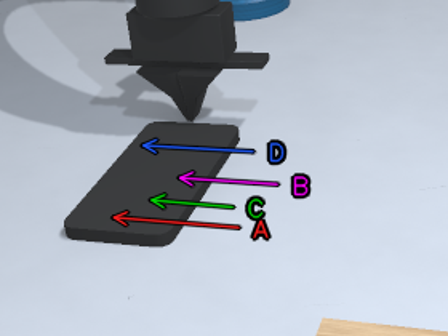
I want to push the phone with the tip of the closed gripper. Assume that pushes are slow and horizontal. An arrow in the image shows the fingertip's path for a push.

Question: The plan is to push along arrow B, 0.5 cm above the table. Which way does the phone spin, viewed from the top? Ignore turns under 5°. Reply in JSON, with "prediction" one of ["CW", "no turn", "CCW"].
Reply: {"prediction": "no turn"}
